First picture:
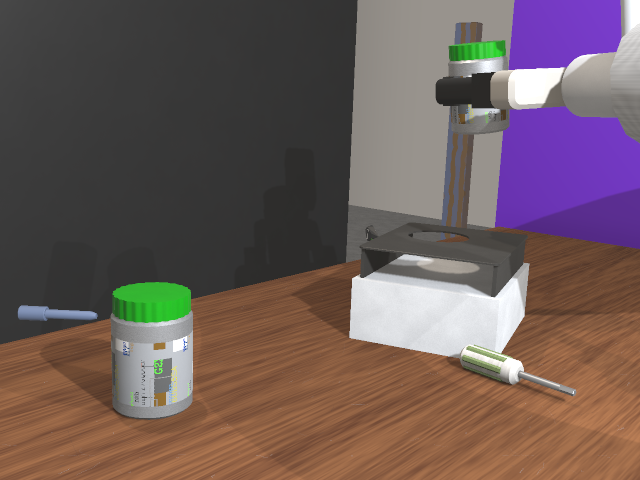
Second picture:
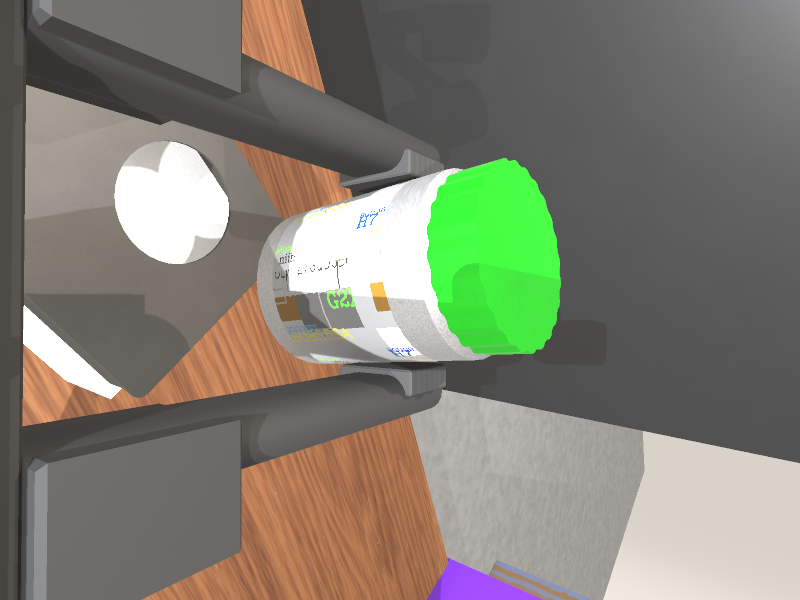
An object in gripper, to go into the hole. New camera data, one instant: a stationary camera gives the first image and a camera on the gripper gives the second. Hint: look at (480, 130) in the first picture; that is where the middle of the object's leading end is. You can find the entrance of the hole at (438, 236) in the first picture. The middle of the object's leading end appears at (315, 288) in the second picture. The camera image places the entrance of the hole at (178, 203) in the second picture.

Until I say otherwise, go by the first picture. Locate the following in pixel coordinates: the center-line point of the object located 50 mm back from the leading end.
(477, 71)
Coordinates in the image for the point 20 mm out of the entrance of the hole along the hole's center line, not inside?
(440, 213)
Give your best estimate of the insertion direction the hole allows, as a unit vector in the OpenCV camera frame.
[-0.04, 0.98, 0.20]
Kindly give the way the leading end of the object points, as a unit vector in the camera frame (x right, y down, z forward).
[0.10, 0.96, 0.28]
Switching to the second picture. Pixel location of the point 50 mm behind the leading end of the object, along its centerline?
(443, 268)
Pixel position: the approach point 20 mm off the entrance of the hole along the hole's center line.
(203, 201)
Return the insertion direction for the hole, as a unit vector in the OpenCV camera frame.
[-0.79, -0.06, 0.60]
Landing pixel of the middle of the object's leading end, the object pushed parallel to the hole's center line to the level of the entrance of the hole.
(168, 276)
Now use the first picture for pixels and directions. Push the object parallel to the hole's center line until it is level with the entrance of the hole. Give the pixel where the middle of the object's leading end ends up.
(472, 235)
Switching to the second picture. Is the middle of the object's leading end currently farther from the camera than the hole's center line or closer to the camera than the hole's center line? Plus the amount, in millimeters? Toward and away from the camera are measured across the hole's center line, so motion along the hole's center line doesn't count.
Closer, 6.5 mm
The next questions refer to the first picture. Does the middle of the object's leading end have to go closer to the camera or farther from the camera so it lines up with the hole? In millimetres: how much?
Closer, 15.3 mm
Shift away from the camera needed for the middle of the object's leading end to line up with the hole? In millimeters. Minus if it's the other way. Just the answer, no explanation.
-15.3
